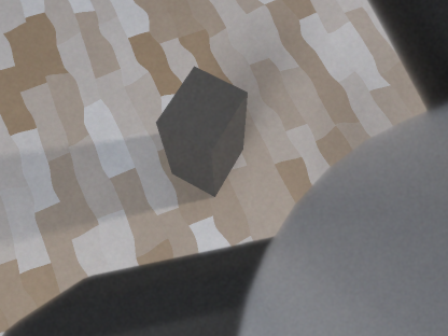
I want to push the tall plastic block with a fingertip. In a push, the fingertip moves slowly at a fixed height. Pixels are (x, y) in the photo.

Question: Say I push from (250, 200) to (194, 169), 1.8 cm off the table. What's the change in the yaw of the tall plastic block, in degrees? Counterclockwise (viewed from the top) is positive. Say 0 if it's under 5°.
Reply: -44
